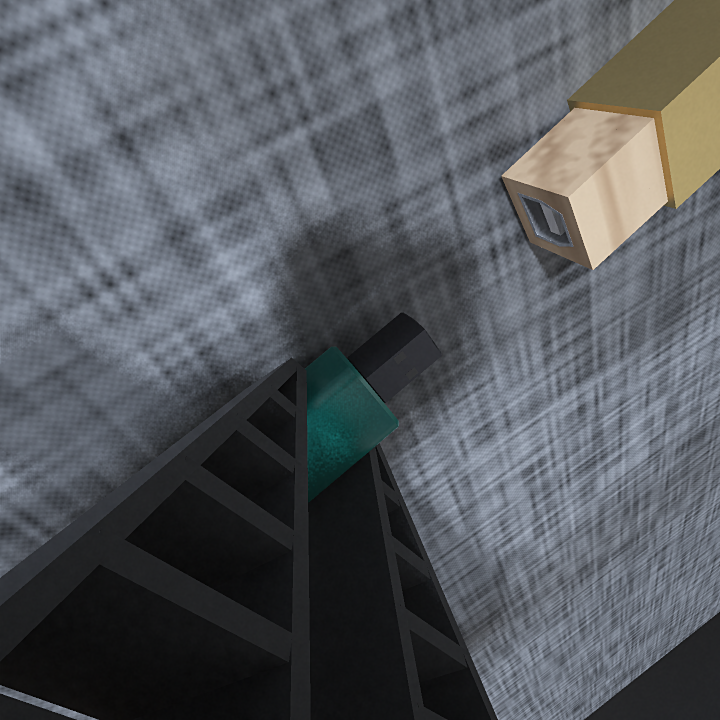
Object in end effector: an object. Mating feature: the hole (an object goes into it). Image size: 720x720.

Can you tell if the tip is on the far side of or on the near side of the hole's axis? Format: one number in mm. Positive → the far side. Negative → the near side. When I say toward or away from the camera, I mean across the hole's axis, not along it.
0
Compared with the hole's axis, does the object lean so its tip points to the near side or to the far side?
Far side
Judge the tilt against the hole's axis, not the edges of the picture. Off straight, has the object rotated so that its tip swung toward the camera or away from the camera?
Away from the camera
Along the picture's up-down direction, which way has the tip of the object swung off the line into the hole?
Downward
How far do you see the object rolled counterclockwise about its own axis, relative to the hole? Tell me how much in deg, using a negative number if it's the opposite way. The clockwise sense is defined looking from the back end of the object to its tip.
13.3
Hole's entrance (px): x=546, y=222
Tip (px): x=424, y=335
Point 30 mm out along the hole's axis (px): x=408, y=350
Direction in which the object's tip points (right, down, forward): [0.77, -0.64, 0.03]
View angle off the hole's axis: 66.4 deg
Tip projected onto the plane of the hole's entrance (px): x=546, y=222
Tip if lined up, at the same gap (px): x=424, y=335
